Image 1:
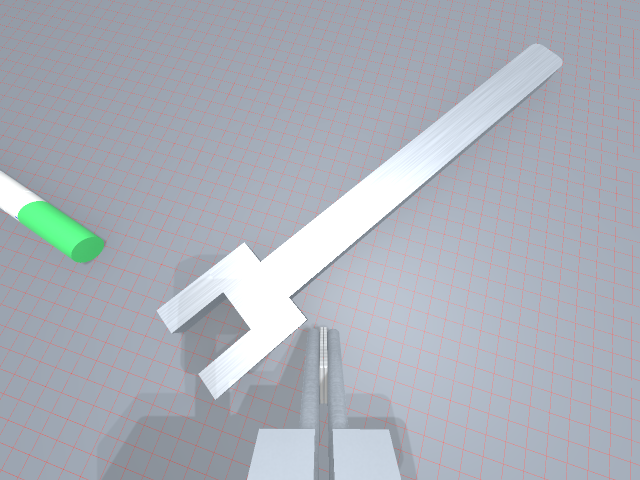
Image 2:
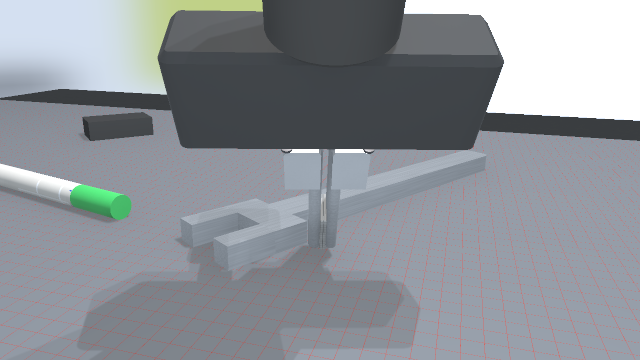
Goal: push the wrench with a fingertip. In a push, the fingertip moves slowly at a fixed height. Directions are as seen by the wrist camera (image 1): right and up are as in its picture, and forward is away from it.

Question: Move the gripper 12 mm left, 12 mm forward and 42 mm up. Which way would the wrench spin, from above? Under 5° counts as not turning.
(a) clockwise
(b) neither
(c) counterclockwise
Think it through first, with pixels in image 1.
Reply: The push goes from [323, 342] to [299, 254].
In image 1, it goes mostly up.
The center of mass is at [377, 198].
The push's line passes left of the center of mass.
Pushing up, left of the center of mass, turns it clockwise.
Answer: a

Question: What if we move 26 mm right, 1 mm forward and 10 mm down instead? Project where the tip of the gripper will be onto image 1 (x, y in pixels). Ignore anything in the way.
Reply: [376, 361]

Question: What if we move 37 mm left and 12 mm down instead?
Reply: [247, 366]

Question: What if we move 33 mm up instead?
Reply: [323, 273]
